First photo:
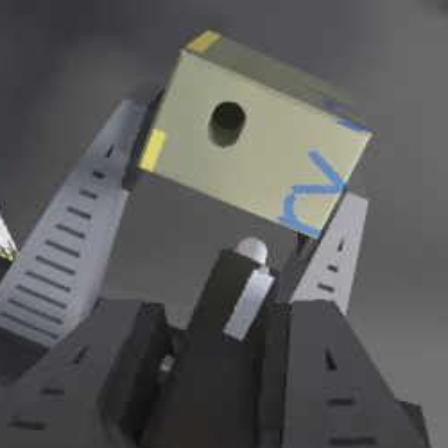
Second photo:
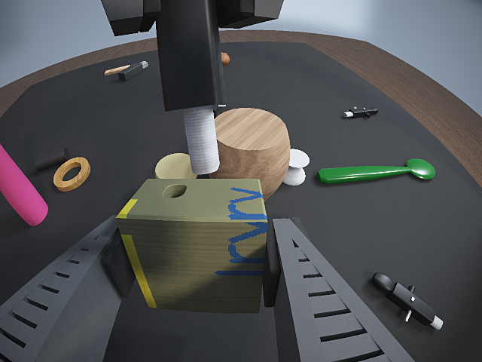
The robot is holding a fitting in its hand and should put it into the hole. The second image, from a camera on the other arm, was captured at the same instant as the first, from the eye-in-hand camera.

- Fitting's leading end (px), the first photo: (249, 257)
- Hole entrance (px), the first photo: (225, 124)
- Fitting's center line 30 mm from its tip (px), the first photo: (213, 381)
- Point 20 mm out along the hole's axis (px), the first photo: (208, 169)
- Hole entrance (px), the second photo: (174, 190)
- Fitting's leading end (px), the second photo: (206, 168)
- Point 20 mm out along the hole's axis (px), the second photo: (166, 105)
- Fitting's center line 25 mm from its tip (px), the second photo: (188, 14)
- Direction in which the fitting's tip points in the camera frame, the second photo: [0.10, 0.94, 0.34]
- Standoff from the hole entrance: 11 mm
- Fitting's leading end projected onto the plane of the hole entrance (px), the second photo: (210, 223)
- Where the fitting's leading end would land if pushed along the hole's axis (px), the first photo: (252, 224)
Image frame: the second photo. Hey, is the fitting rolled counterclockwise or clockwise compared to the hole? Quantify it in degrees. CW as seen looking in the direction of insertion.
Clockwise, 1°
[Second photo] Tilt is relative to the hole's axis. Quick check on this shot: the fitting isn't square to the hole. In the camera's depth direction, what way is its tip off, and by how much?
Toward the camera, 5°
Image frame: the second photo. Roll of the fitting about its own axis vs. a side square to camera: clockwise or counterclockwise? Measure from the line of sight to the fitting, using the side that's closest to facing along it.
Clockwise
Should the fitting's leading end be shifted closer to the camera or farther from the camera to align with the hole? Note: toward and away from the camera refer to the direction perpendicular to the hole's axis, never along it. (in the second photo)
Farther
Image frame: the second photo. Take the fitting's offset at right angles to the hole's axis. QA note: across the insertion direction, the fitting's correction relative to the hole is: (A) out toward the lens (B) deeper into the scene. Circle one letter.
B
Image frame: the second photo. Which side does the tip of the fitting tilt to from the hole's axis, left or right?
Right
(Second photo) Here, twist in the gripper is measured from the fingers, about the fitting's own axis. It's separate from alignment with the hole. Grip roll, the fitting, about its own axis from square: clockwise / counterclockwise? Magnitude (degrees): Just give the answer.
Clockwise, 27°
